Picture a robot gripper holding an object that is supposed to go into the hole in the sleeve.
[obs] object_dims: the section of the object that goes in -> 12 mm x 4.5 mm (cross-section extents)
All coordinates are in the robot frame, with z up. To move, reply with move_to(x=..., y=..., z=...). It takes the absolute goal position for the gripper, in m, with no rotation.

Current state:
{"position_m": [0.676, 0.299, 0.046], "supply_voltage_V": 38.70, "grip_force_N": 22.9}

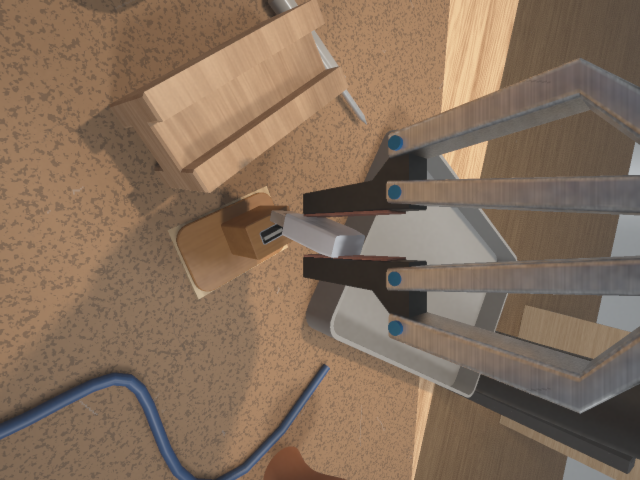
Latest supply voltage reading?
38.70 V
